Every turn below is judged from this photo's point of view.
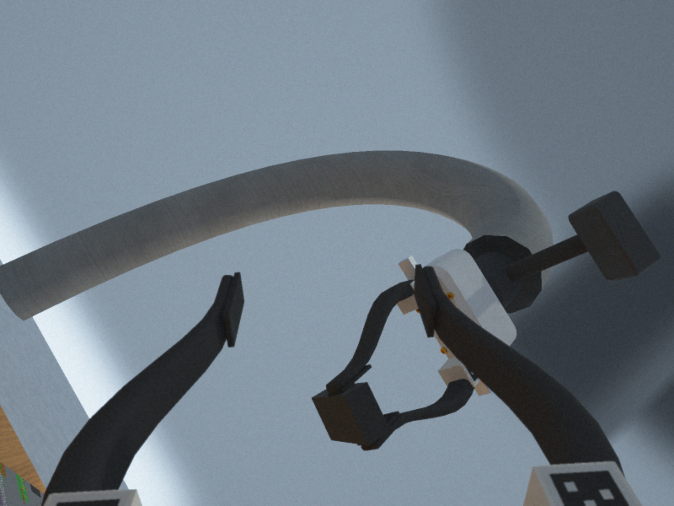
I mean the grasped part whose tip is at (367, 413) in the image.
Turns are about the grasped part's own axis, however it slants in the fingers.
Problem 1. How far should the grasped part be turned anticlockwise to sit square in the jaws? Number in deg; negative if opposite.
+6
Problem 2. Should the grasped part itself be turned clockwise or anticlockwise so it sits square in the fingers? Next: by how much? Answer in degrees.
Anticlockwise, 6 degrees
